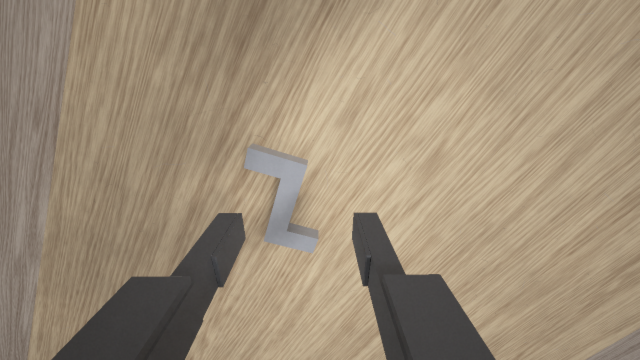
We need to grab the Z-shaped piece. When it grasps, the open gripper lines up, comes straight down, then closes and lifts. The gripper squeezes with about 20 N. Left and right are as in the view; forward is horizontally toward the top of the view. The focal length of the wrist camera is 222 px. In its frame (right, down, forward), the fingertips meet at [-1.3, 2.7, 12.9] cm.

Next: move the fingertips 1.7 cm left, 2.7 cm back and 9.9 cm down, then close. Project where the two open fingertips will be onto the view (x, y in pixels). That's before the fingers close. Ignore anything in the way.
[260, 192] and [321, 191]

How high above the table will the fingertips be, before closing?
0.4 cm

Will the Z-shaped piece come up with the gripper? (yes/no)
yes
